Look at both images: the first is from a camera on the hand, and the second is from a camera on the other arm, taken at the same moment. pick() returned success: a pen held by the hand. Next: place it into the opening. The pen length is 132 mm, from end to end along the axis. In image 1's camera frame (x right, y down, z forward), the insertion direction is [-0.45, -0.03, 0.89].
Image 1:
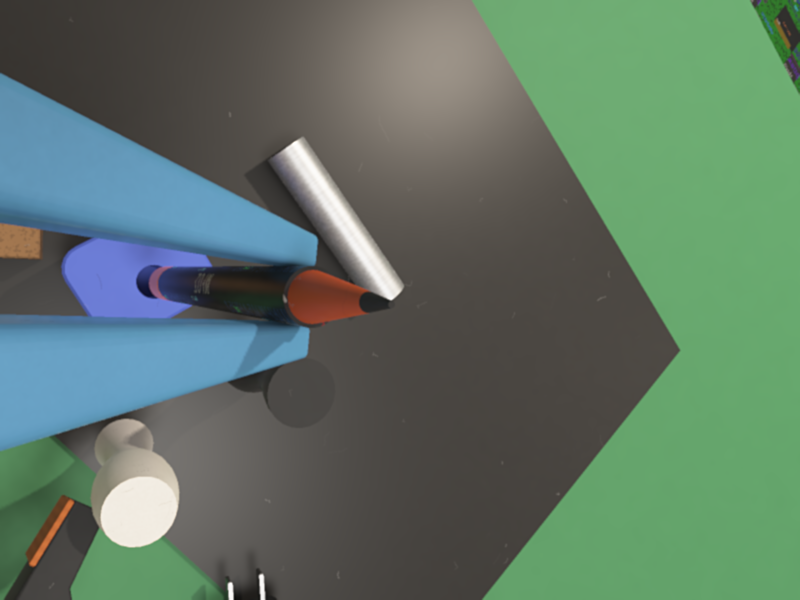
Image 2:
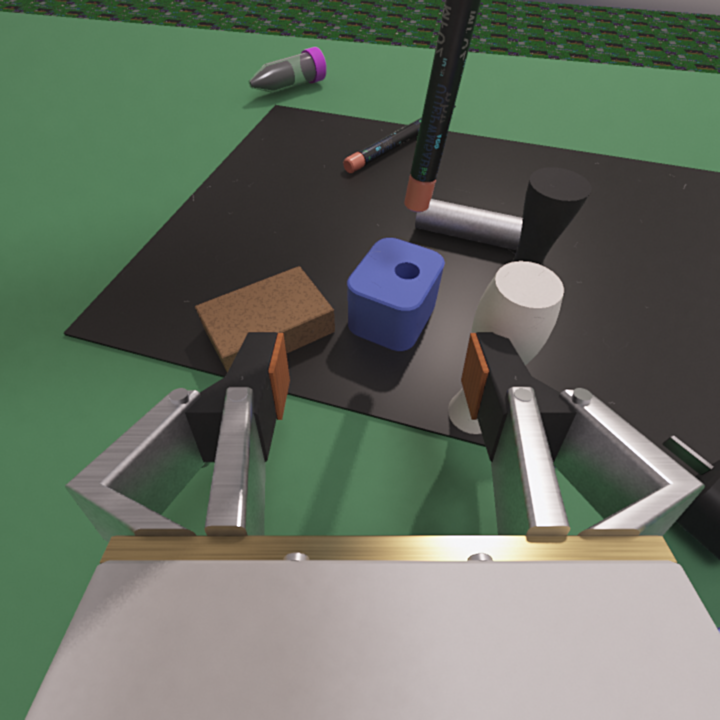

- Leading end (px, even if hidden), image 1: (166, 283)
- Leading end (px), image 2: (416, 206)
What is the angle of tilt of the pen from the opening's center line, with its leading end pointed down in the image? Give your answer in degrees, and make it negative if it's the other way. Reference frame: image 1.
-1
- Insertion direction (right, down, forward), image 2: [-0.01, 0.59, 0.80]
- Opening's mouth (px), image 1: (154, 281)
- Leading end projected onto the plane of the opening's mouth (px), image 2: (407, 270)
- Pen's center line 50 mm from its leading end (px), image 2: (448, 64)
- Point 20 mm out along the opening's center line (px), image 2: (411, 235)
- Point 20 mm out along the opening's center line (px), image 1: (160, 282)
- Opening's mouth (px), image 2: (407, 270)
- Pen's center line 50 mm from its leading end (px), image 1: (212, 287)
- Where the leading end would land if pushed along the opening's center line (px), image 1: (155, 282)
